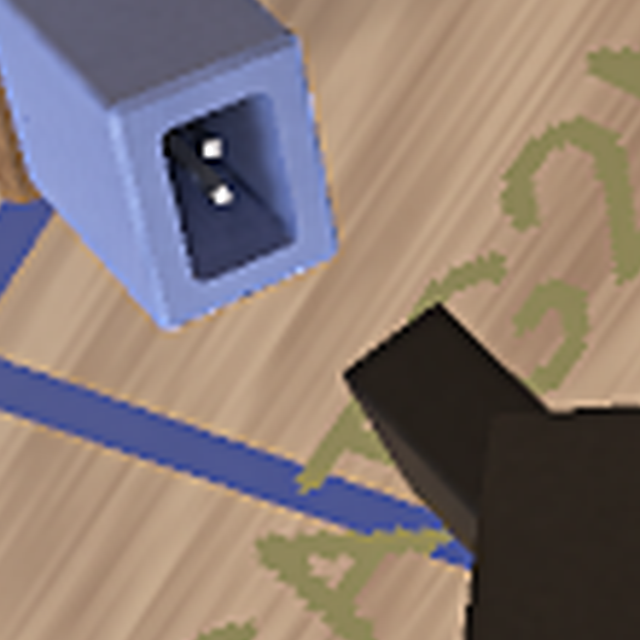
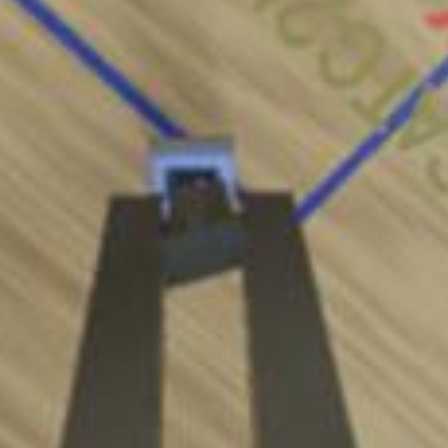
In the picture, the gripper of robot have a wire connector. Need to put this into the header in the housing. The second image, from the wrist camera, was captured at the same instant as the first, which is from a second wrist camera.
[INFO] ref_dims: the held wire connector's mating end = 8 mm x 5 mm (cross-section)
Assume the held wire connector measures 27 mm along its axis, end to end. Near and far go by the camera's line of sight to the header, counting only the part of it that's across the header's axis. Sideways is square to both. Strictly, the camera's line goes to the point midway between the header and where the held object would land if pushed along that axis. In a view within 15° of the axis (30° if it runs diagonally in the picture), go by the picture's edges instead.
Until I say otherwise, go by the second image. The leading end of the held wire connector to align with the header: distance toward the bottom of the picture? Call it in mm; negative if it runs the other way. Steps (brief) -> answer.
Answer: Leading end at [201, 203], header at [192, 185]
Gap along the axis ≈ 16.0 mm
Pushed straight in, it lands at [201, 182]
Its miss has a component of 2.6 px toward the top of the picture
Scale that way ≈ 6.79 px/mm
Offset = 2.6 / 6.79 = 0.4 mm
Final answer: +0.4
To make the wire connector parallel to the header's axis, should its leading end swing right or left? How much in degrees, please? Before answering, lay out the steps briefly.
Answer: Leading end at [201, 203]
20 mm back along its center line: [202, 238]
If it were straight, that would be at [202, 238]
The difference has a component of 0.1 px left
At about 8.95 px/mm, that's 0.1 / 8.95 = 0.0 mm
Its back end leans asin(0.0 / 20) = 0° that way
Final answer: 0°
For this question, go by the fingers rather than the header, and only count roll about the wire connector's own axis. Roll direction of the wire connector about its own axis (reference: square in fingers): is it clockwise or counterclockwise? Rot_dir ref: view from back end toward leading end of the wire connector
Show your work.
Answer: Across its leading end, its midline runs from [172, 212] to [231, 195]
Square in the fingers, that would run from [171, 204] to [232, 203]
So it's rolled about 15° counterclockwise
Final answer: counterclockwise
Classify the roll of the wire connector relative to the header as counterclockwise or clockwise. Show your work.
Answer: Across its leading end, its midline runs from [172, 212] to [231, 195]
Matched to the header, that would run from [171, 204] to [232, 203]
So it's rolled about 15° counterclockwise
Final answer: counterclockwise
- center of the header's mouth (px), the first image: [231, 188]
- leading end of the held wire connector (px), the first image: [423, 395]
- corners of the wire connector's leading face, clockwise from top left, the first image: [336, 369], [436, 295], [506, 420], [410, 492]
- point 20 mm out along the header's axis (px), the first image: [459, 423]
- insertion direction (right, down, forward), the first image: [-0.55, -0.52, 0.65]
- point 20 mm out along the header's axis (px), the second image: [191, 212]
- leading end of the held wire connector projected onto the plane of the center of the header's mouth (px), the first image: [244, 210]
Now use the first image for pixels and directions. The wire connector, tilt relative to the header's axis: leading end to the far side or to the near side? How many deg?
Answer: 0°
